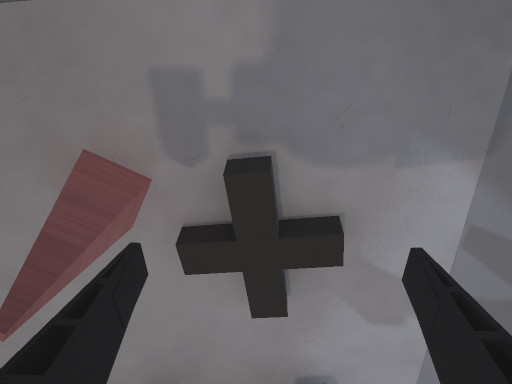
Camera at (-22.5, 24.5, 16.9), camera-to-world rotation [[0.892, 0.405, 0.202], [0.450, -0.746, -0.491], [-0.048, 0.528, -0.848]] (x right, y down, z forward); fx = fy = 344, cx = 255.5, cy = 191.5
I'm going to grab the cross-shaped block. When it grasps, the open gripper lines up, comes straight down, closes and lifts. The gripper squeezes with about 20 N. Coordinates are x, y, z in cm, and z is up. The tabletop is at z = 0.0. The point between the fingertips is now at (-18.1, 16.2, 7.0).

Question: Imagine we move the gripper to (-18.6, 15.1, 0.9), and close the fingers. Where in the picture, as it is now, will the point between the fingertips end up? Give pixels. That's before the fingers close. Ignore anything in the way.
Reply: (256, 194)

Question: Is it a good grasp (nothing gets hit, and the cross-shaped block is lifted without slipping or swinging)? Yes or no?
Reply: Yes

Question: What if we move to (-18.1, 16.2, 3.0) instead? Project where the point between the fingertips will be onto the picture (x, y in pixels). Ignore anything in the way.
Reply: (273, 204)

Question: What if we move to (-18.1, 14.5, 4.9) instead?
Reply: (255, 254)

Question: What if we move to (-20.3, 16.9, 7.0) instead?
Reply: (228, 228)
